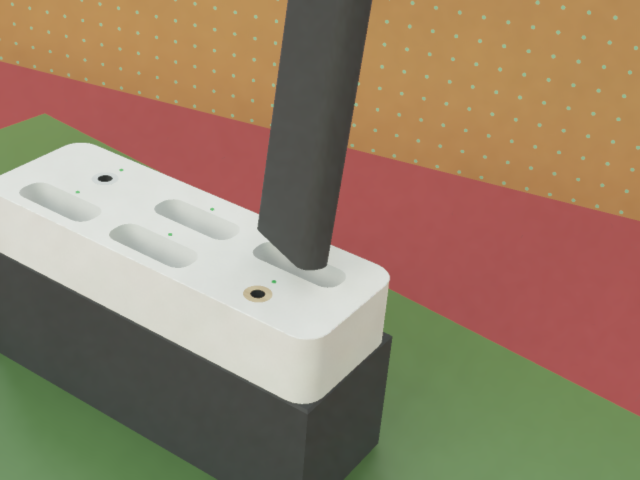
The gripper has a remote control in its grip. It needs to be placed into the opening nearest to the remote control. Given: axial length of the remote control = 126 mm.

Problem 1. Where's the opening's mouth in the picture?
(298, 264)
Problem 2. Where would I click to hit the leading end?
(291, 246)
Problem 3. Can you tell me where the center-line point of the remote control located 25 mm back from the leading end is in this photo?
(299, 190)
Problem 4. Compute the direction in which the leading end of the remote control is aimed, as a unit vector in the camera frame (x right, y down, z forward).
[-0.15, 0.89, 0.44]
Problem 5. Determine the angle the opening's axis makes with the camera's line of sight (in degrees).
56.6
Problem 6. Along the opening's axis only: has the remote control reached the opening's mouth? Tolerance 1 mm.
No
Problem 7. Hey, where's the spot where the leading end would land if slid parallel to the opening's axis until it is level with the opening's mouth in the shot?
(290, 265)
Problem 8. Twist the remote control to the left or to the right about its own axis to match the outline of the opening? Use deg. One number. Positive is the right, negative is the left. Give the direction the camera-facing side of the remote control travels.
25.1
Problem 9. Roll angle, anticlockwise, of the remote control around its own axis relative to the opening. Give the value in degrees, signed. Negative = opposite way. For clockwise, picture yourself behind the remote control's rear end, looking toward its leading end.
-25.1
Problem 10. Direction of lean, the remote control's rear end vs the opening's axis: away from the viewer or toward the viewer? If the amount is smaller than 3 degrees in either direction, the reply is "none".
Away
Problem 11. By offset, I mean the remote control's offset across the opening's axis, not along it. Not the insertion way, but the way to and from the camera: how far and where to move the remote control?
2 mm farther from the camera
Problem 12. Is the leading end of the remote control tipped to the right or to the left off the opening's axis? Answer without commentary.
Left
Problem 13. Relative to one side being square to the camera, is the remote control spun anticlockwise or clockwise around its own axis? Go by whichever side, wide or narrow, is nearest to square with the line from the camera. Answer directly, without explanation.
Anticlockwise
